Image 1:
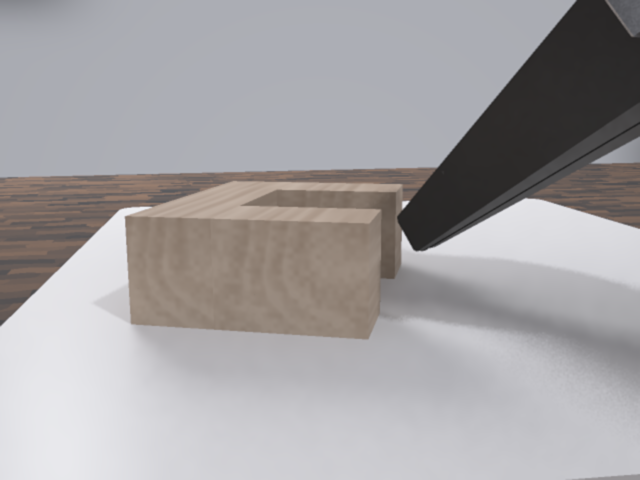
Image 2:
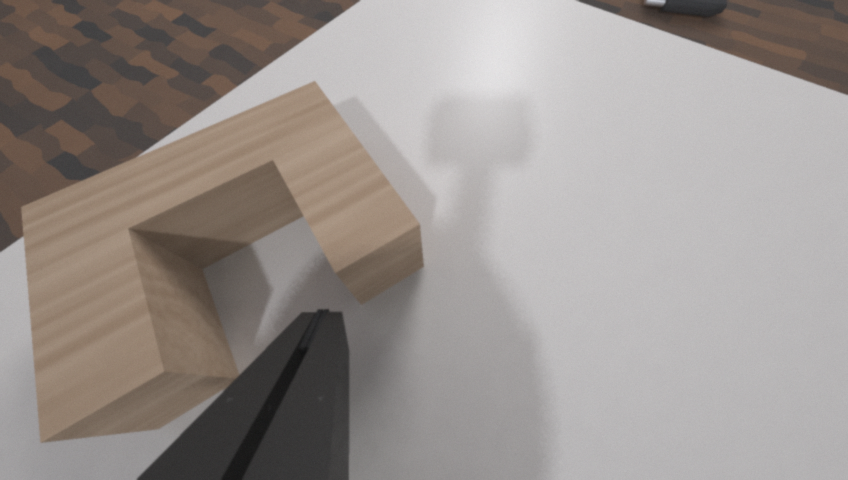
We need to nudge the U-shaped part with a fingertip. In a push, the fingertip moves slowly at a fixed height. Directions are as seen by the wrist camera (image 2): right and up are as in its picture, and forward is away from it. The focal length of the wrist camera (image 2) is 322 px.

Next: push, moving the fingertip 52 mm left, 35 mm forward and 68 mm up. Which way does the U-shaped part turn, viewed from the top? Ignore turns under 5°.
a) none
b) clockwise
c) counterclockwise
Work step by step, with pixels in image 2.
The push goes from (327, 328) to (222, 131).
In image 2, it goes mostly up.
The center of mass is at (238, 228). Projected to the push's height, it's at (233, 224).
The push's line passes right of the center of mass.
Pushing up, right of the center of mass, turns it counterclockwise.
Answer: c

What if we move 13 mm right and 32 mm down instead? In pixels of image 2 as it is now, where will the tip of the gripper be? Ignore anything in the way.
(372, 441)

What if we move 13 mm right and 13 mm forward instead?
(380, 319)

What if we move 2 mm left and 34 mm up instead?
(319, 210)
